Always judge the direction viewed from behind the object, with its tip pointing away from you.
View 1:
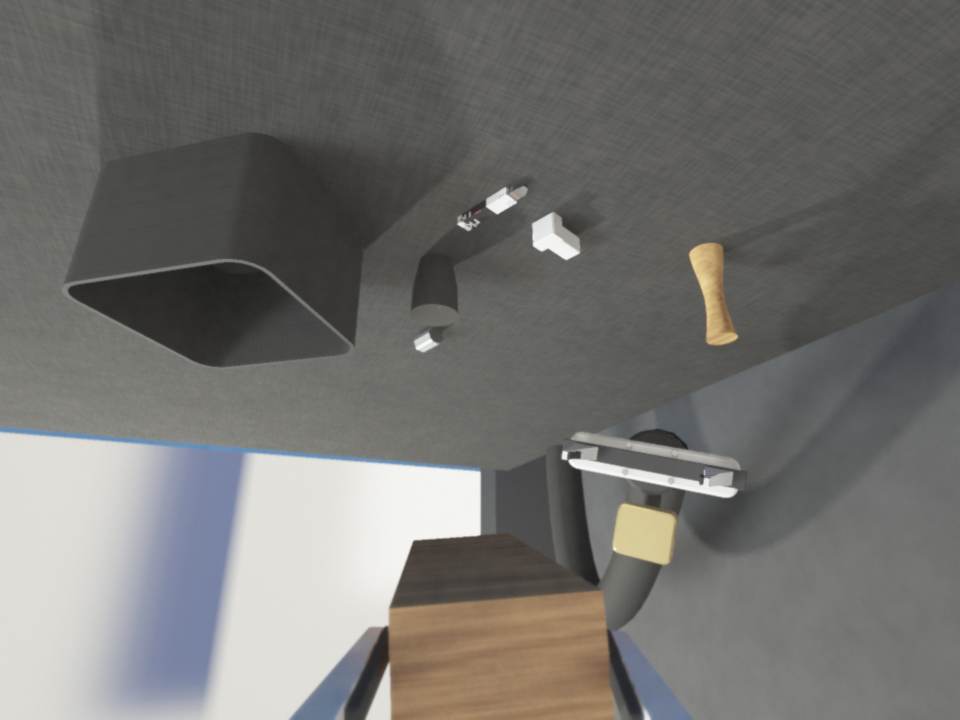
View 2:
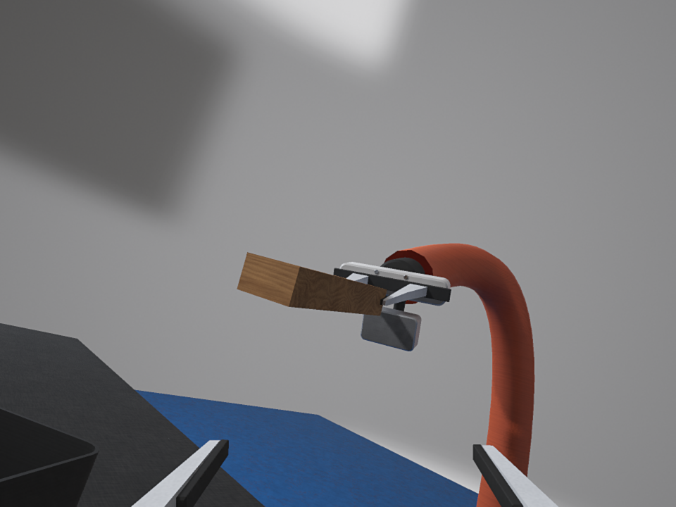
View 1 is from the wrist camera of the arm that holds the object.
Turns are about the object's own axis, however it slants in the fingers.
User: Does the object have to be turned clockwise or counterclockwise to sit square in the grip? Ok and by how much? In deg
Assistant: 4 degrees clockwise
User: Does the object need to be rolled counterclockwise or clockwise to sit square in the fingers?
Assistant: clockwise
